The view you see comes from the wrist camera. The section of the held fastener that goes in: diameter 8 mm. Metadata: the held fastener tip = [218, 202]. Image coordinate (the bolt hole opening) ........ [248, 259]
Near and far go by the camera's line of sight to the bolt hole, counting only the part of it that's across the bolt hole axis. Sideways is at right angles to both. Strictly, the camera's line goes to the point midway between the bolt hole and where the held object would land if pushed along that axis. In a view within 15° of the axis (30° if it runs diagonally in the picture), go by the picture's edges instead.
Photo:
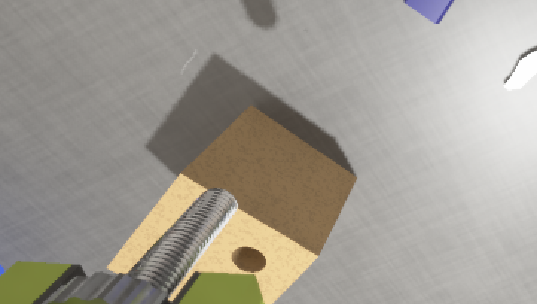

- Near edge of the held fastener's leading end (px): [227, 190]
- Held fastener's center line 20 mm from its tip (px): [176, 252]
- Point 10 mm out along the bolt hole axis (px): [232, 284]
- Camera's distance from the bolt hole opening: 18.2 cm
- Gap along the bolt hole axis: 18 mm
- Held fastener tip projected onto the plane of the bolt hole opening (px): [251, 163]

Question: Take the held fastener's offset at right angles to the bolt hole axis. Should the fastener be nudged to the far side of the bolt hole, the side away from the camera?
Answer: Yes

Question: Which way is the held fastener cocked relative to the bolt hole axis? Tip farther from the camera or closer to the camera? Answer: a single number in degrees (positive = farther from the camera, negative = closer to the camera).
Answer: 7

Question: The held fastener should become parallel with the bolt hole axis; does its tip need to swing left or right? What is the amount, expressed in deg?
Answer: 0°
